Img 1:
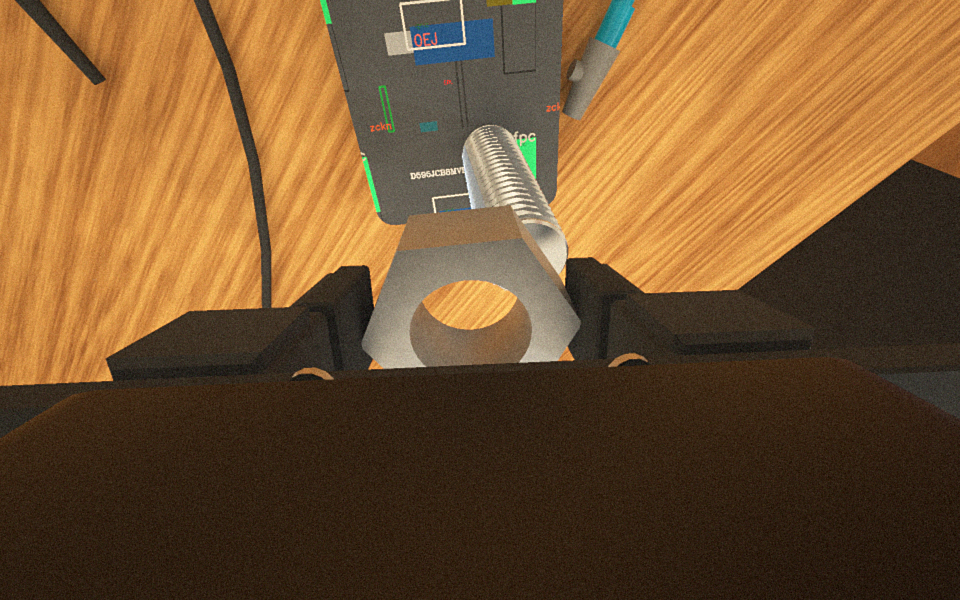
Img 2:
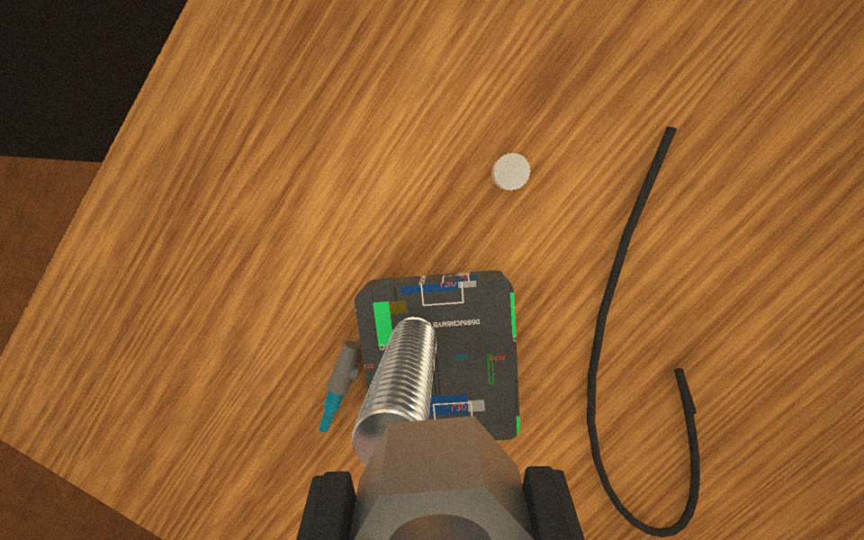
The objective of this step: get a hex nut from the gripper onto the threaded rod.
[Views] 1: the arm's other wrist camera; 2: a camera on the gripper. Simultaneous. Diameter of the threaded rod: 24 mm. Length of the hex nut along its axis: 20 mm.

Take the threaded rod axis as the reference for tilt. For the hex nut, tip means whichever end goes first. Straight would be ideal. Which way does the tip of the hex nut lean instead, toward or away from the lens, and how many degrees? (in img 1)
Away from the lens, 10°
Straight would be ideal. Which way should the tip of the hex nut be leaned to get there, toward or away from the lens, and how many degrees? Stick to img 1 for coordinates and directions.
Toward the lens, 10°
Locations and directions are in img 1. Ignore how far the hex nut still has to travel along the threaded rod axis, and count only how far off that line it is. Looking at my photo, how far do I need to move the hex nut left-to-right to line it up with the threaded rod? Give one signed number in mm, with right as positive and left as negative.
+15.7 mm
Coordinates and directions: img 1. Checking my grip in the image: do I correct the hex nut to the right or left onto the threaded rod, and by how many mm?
Right, 15.7 mm
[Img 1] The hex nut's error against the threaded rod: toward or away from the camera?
Toward
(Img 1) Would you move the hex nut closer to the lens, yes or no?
No
